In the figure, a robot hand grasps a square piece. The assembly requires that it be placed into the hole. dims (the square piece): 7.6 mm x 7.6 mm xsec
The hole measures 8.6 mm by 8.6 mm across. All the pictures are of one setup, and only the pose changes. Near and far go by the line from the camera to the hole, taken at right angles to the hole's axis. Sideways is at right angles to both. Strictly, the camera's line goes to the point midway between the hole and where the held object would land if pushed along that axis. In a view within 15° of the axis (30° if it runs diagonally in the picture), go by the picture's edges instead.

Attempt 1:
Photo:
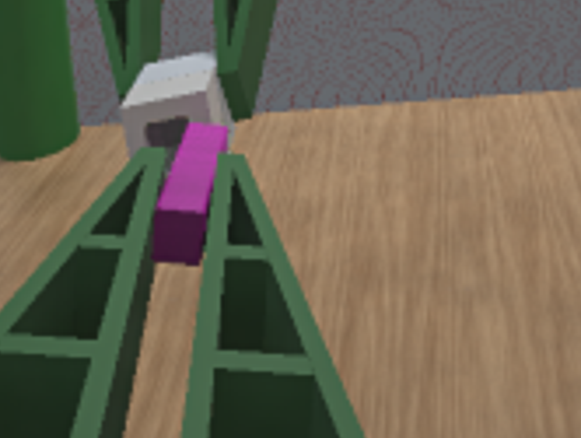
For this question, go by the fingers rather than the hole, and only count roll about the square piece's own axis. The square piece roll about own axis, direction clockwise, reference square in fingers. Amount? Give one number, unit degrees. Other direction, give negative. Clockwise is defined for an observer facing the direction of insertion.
0.2
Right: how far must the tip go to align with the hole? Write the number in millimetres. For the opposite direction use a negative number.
-6.3
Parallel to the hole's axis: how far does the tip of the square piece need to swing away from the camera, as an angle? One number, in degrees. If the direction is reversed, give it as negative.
0.2
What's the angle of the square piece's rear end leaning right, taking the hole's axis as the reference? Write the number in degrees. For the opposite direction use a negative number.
-0.3
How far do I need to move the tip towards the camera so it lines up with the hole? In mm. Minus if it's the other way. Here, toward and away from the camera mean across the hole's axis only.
-3.8

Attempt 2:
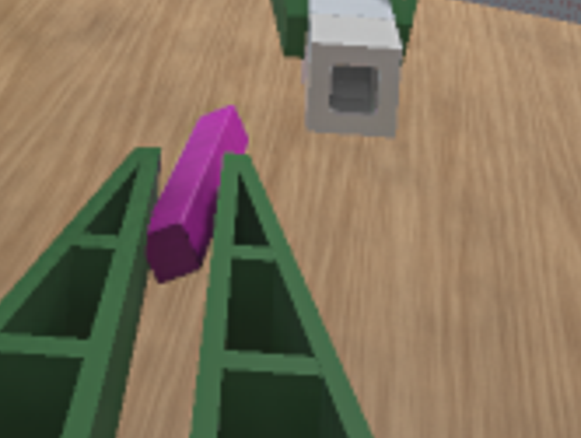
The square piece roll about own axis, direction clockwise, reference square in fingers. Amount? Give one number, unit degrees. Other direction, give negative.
-29.2
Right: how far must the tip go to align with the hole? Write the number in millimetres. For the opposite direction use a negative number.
23.9
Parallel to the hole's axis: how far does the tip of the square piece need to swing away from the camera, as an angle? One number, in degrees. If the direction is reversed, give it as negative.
-0.1
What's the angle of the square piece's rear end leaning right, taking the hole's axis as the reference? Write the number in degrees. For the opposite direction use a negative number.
-9.2
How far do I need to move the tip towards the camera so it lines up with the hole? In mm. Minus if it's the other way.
6.7

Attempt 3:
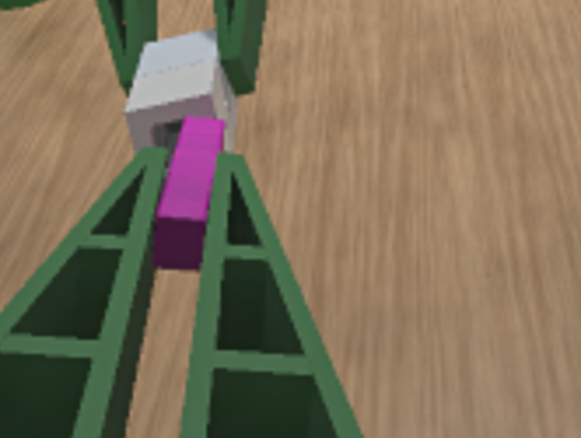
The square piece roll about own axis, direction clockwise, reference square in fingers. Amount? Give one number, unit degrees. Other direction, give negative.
0.1
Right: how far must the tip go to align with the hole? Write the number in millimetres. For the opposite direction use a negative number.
-4.5
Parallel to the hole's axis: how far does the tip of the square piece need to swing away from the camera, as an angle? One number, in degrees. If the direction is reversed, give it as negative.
-6.4
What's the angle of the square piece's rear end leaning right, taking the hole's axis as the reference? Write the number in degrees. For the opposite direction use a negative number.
-2.5
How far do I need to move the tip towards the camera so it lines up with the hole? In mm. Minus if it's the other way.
-4.0

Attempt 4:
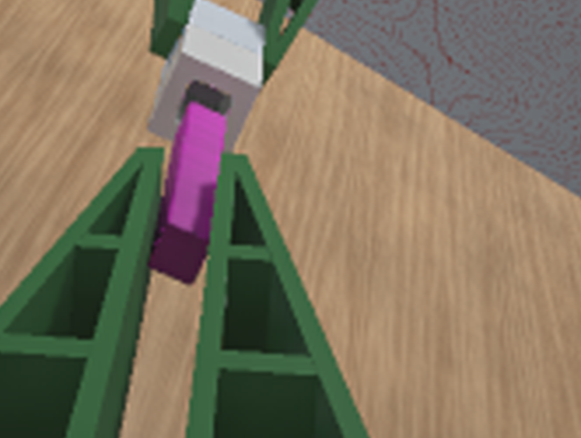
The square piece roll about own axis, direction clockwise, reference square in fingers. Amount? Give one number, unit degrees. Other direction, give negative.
20.3
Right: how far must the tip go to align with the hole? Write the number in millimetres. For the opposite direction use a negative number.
0.0
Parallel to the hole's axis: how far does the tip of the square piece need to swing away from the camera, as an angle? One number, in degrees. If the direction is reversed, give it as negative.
0.0
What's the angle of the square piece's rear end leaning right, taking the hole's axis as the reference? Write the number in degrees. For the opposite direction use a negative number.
0.1
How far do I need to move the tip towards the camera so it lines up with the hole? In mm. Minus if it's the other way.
0.0

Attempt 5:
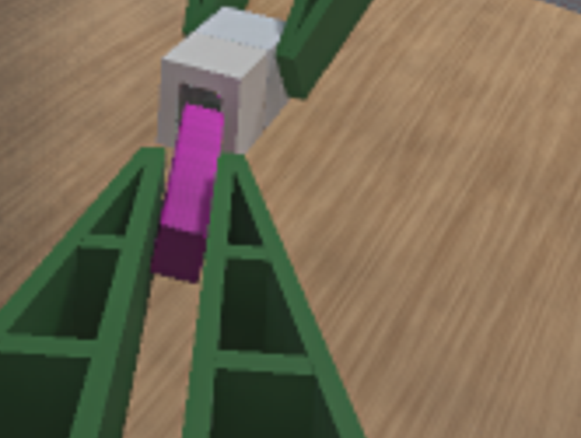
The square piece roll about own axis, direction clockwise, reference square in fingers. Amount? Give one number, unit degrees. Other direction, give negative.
10.1
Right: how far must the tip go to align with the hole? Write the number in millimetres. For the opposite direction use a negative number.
-2.3
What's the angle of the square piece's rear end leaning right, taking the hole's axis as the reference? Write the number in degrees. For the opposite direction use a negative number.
16.3

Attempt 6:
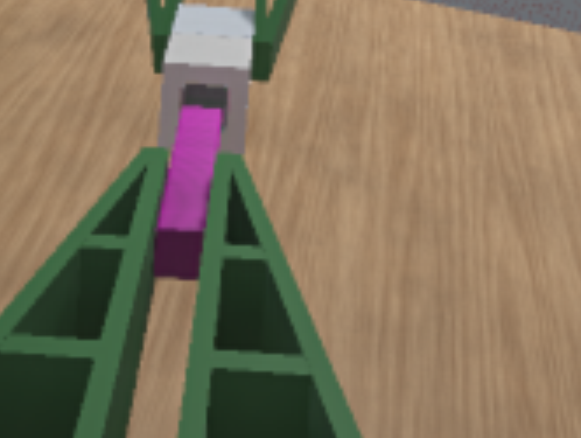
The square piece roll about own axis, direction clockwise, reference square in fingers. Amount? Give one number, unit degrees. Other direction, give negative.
0.0
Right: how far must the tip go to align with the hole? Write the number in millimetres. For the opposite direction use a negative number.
0.0
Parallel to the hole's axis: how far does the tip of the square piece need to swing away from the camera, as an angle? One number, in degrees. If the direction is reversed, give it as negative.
0.0
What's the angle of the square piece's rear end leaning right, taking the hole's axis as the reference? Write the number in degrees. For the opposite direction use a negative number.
0.0
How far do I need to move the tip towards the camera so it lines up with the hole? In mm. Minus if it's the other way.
0.0

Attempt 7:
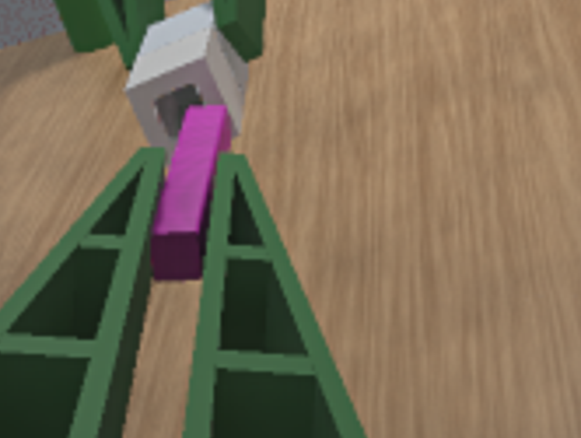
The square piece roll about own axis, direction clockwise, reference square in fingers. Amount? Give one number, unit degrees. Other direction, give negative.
-10.7
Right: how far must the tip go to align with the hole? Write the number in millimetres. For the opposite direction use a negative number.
-5.5
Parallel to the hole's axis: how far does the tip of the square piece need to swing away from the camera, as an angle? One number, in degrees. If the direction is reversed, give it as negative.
1.1
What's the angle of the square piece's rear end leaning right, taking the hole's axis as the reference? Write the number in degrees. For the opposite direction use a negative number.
-1.6
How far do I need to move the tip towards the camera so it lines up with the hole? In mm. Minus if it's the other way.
-1.7

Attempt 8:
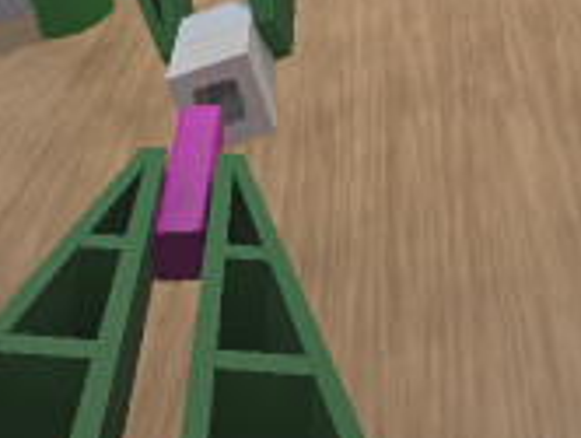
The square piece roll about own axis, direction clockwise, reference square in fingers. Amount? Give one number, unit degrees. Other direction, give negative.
-8.2
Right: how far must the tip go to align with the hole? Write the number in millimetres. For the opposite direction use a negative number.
2.8
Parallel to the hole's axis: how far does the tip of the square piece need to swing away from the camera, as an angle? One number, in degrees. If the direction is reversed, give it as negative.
0.6
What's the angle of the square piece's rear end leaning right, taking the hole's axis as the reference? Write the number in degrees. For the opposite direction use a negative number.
-0.3
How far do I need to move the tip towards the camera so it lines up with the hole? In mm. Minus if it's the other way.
-0.7
